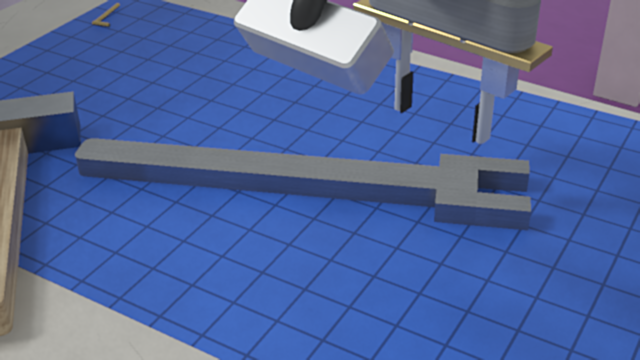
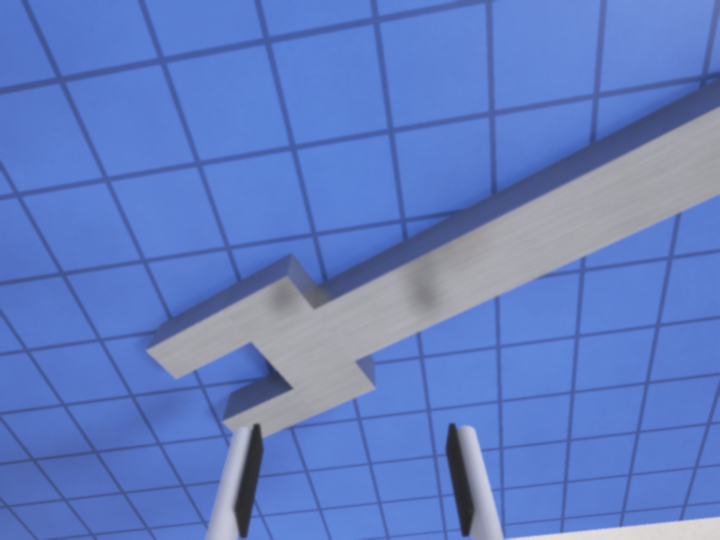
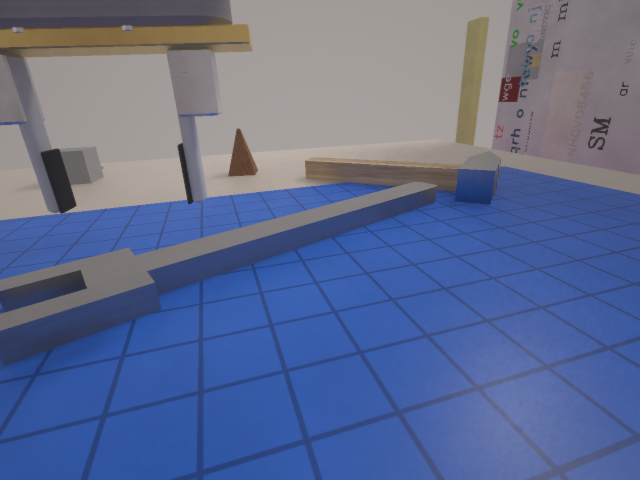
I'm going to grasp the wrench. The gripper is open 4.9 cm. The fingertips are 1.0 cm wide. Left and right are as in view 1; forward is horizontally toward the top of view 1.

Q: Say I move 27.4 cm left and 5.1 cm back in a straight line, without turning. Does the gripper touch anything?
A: No.
